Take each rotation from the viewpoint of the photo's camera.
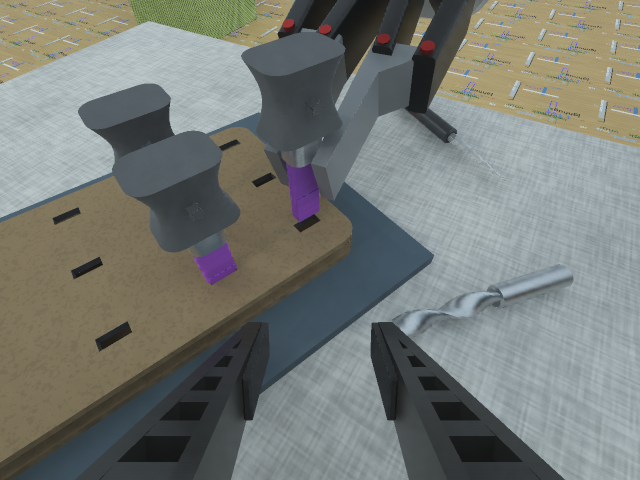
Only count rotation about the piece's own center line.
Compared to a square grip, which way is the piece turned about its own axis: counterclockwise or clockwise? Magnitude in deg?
clockwise, 27°
